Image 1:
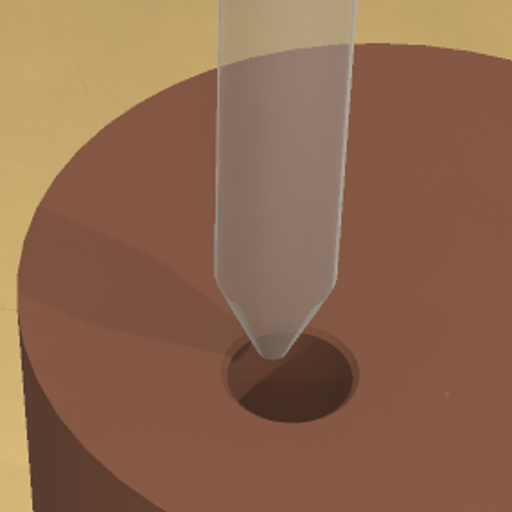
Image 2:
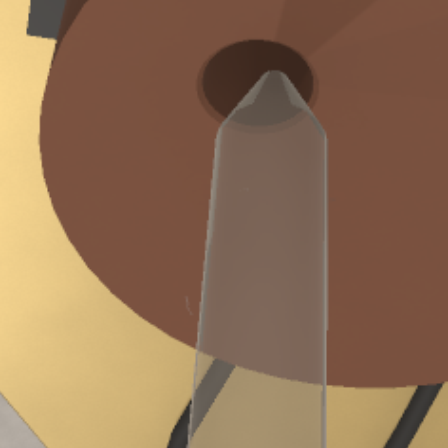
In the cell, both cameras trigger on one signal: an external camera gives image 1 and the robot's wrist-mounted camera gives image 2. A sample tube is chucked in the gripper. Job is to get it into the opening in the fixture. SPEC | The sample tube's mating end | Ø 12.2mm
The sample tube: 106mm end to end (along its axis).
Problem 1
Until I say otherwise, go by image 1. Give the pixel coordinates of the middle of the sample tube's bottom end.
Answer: [272, 349]
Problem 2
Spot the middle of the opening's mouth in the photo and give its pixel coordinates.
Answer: [290, 372]
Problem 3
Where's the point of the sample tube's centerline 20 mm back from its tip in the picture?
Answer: [278, 203]
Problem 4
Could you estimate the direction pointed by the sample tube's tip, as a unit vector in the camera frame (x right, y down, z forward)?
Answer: [0.00, 0.70, 0.72]
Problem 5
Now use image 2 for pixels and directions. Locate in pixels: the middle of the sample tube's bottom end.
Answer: [274, 80]
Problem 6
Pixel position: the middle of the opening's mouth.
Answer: [257, 87]
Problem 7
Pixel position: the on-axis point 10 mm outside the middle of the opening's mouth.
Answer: [254, 145]
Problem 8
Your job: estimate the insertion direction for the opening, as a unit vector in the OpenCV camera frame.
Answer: [-0.02, -0.55, 0.84]
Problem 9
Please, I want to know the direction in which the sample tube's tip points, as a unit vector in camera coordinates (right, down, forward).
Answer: [-0.02, -0.55, 0.84]
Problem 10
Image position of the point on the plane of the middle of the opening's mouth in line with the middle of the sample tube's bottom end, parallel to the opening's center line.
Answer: [274, 74]
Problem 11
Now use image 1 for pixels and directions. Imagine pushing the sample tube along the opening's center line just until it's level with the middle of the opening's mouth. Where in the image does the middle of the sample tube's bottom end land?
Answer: [271, 357]
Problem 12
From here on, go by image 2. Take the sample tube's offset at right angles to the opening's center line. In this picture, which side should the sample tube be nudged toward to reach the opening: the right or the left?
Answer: It should be nudged toward the left.
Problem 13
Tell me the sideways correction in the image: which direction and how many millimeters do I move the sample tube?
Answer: Left, 1.9 mm
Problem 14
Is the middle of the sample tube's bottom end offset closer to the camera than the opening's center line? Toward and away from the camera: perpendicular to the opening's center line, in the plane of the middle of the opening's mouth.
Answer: yes
